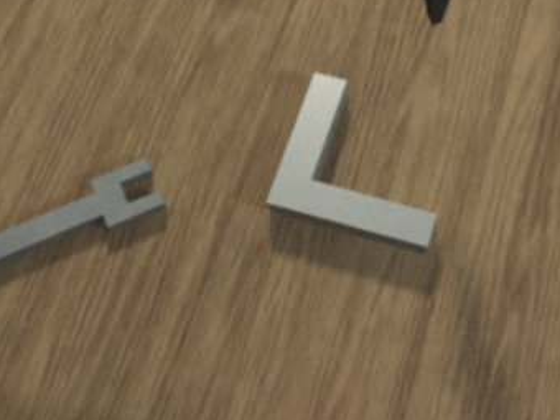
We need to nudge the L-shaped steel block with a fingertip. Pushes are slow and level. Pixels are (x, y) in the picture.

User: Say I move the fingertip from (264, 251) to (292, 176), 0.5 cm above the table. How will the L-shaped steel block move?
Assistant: It slides, and turns clockwise by about 20° (seen from above).
